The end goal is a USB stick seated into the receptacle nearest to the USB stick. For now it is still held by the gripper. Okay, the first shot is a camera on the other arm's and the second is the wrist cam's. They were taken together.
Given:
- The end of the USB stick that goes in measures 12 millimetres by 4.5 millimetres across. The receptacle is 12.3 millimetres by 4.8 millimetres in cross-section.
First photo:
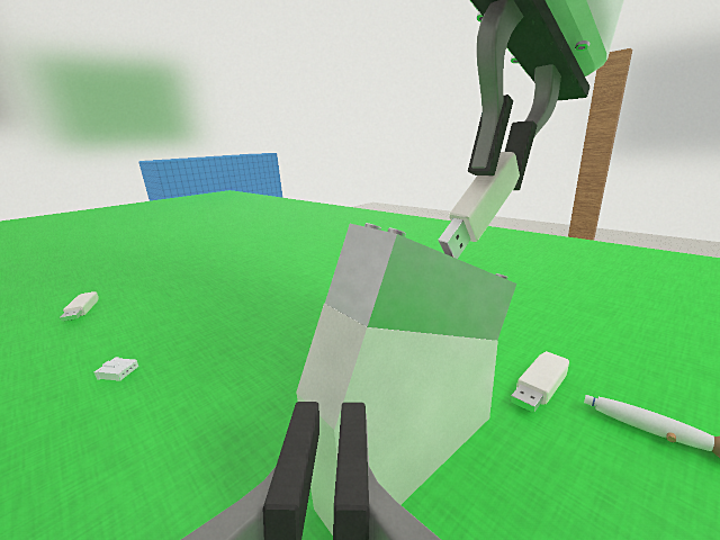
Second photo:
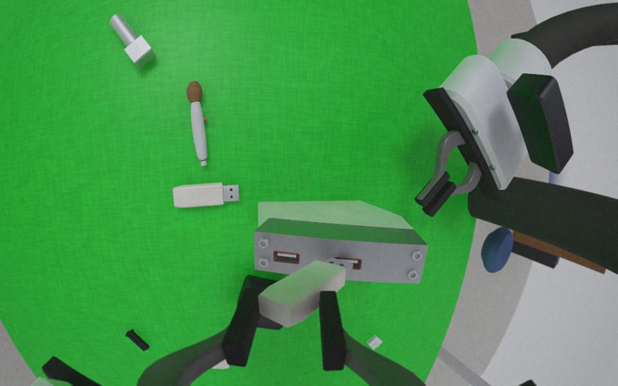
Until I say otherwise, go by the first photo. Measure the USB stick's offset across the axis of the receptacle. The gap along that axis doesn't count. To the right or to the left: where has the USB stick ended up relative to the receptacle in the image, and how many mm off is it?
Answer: To the right, 2 mm
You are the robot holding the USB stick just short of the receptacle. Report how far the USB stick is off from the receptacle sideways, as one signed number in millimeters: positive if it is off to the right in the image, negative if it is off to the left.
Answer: +2 mm
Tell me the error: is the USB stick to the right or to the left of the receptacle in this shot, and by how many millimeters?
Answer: To the right, 2 millimeters
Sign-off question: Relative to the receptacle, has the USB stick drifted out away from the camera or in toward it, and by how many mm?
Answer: Out away from the camera, 2 mm
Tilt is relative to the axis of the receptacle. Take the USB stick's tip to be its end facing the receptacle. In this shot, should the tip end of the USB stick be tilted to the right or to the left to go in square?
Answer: It should be tilted to the right.
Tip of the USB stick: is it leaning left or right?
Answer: Left.
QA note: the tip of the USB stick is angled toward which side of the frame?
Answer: Left
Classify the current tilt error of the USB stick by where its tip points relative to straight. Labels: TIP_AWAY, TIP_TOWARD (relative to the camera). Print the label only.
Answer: TIP_TOWARD
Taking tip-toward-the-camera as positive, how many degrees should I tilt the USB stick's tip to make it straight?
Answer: -22 degrees
